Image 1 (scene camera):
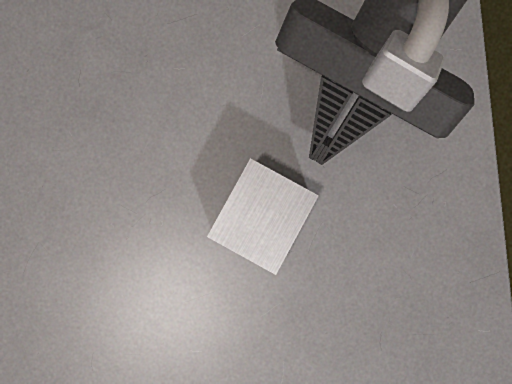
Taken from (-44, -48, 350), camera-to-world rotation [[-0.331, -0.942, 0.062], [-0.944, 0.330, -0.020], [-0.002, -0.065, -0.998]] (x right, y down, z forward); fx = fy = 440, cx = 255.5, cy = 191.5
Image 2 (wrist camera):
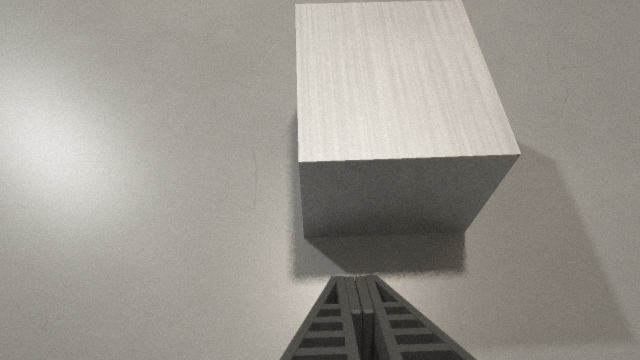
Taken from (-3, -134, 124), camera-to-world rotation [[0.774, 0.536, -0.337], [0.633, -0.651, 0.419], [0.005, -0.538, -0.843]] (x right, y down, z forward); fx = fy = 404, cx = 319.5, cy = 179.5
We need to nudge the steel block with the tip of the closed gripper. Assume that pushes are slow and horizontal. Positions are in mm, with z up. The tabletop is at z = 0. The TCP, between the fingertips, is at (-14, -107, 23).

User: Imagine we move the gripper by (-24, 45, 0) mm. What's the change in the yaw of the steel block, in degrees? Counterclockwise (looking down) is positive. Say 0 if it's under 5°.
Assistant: 0
